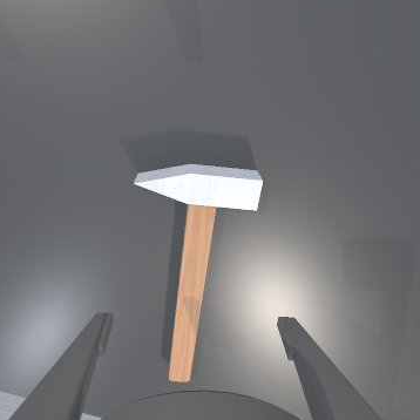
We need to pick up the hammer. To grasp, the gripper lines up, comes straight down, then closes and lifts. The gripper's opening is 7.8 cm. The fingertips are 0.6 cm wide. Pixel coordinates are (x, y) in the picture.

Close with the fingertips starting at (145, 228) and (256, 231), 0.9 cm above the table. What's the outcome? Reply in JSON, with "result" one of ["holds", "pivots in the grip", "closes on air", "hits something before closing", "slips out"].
{"result": "holds"}
